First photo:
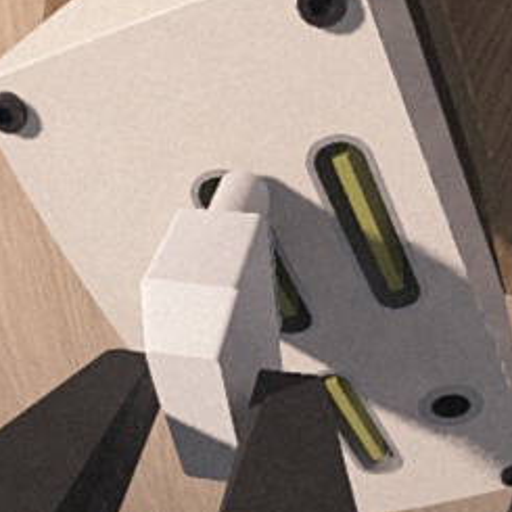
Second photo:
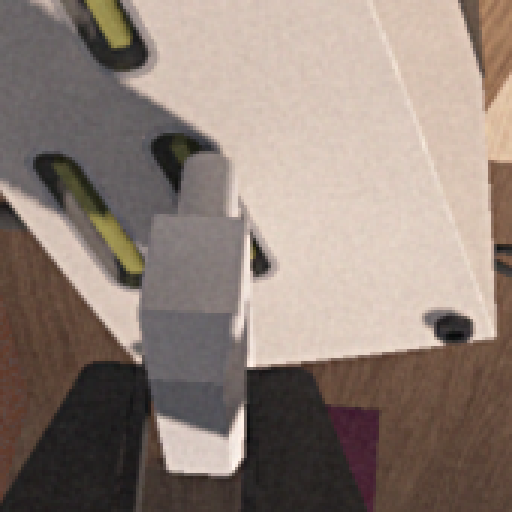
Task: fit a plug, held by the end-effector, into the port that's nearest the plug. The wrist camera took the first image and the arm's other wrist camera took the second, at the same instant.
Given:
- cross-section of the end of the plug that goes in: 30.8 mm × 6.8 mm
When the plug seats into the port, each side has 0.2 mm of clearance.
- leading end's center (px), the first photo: (252, 258)
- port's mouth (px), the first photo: (257, 261)
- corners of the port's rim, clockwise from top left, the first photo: (190, 184), (235, 171), (318, 327), (277, 336)
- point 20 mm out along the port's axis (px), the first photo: (237, 357)
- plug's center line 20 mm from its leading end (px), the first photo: (220, 356)
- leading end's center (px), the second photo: (214, 228)
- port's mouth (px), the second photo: (213, 210)
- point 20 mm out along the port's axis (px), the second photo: (189, 333)
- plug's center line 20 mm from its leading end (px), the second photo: (201, 352)
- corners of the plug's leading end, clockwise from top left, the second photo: (181, 150), (236, 152), (243, 293), (196, 291)
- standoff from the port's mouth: 1.6 mm
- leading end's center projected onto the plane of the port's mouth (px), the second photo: (216, 219)
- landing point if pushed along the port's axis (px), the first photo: (253, 252)

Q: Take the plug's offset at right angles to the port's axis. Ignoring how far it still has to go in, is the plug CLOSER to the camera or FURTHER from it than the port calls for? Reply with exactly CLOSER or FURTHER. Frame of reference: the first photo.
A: CLOSER

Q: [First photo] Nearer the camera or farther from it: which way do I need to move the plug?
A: Farther from it.

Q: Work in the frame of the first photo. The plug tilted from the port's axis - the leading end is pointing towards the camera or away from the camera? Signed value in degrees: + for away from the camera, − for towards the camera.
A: -1

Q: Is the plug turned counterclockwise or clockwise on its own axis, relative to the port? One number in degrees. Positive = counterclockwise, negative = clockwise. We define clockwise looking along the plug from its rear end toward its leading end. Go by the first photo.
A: -20

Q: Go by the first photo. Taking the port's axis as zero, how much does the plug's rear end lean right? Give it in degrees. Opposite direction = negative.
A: -3
